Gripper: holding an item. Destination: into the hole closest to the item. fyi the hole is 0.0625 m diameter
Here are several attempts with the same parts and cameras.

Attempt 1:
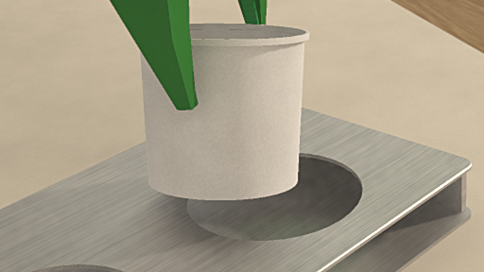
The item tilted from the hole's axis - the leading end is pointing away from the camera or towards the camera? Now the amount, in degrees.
Towards, 13°

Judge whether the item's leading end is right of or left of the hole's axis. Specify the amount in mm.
Left, 17 mm

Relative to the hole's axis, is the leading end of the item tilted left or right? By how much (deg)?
Left, 6°
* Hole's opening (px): (274, 192)
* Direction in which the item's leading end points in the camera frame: [-0.02, 0.97, 0.23]
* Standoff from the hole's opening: 7 mm

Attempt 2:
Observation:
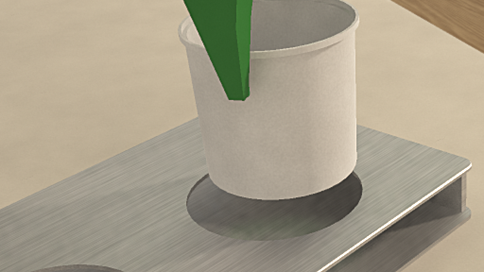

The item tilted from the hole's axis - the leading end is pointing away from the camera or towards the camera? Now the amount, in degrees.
0°

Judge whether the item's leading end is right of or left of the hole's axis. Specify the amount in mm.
Right, 4 mm

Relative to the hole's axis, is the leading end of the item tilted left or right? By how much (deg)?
0°

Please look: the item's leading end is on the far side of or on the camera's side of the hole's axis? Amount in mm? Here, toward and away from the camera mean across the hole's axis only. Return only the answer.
Far side, 1 mm
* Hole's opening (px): (274, 192)
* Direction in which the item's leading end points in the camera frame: [0.07, 0.89, 0.45]
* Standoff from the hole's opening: 11 mm

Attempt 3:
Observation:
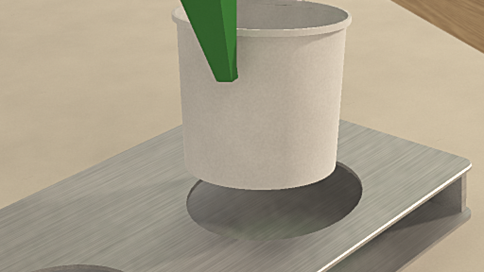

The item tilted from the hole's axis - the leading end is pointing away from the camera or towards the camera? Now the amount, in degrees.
Towards, 7°

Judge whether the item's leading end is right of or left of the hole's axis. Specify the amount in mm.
Left, 4 mm

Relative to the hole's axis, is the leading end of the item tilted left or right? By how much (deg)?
Left, 6°

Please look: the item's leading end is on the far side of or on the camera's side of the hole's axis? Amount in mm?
Camera's side, 2 mm
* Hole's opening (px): (274, 192)
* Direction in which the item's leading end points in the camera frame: [-0.03, 0.94, 0.33]
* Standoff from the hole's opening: 13 mm
